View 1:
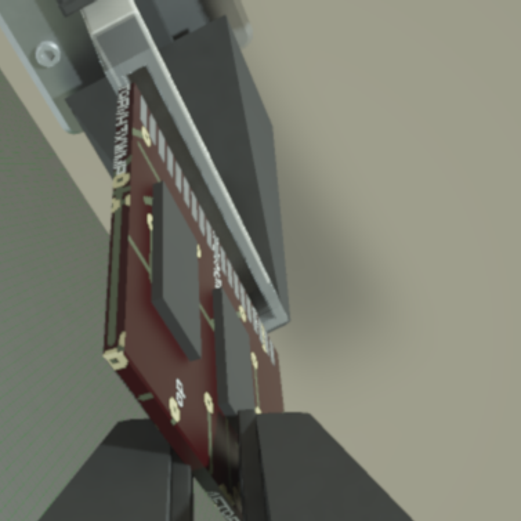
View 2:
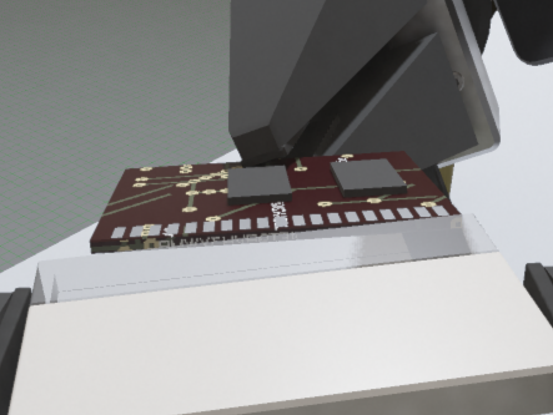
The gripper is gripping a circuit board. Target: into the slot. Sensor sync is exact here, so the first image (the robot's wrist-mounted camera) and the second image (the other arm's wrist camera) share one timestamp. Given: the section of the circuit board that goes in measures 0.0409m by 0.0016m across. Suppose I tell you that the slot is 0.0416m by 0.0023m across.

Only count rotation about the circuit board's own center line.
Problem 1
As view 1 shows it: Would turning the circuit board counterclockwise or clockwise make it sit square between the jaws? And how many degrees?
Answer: Clockwise, 20°
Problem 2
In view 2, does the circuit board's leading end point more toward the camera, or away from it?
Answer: Toward
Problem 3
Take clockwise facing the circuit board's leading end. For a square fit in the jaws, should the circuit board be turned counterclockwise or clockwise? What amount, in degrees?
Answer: Counterclockwise, 20°
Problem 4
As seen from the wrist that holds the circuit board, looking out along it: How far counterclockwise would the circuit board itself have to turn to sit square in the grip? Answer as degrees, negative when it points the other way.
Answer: -20
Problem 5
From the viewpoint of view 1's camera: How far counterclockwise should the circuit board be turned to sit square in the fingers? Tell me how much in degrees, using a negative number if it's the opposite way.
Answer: -20
